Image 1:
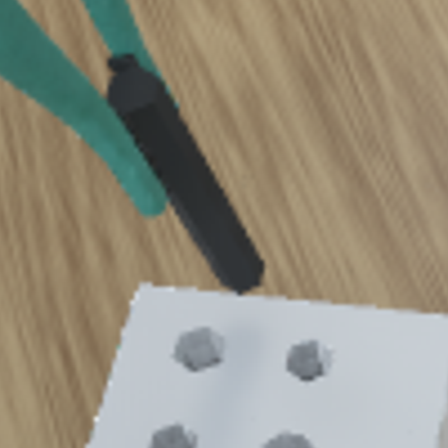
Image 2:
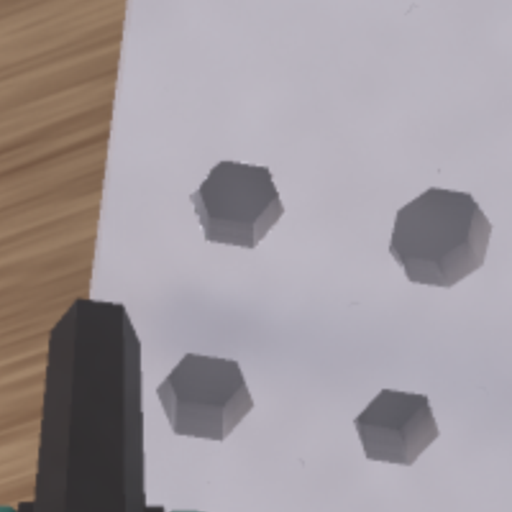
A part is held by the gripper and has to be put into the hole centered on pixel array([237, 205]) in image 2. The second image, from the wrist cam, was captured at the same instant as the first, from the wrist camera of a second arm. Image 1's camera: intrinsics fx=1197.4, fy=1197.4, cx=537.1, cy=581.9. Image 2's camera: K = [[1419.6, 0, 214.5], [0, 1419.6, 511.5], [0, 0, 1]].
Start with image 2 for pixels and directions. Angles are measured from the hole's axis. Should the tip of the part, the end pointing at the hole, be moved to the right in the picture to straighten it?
Yes

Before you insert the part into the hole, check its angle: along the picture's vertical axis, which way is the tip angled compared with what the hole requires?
Up

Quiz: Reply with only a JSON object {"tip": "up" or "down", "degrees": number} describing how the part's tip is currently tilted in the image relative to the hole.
{"tip": "up", "degrees": 7.4}

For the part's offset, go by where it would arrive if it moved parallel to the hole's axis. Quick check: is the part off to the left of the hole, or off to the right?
It's off to the left.

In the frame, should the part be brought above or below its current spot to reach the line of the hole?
Above

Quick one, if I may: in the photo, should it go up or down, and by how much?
Up, 14 mm

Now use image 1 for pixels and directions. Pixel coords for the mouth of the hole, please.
(309,360)

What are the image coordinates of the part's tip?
(243,274)

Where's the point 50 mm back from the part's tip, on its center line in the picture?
(154,127)

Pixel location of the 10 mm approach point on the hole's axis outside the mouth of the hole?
(302,335)

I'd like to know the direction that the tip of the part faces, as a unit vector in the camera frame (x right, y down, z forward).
[0.12, 0.33, 0.94]

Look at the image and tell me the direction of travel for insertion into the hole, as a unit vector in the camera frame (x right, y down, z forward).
[-0.01, 0.41, 0.91]

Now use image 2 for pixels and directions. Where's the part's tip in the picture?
(95,337)

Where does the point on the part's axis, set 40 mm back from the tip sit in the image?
(90,504)

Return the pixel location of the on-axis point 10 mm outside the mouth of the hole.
(238,223)

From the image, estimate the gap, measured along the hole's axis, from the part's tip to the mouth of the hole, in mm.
10 mm

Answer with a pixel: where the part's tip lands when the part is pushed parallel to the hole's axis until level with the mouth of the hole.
(101,314)

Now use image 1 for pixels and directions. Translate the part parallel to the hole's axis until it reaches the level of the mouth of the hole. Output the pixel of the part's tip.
(252,300)
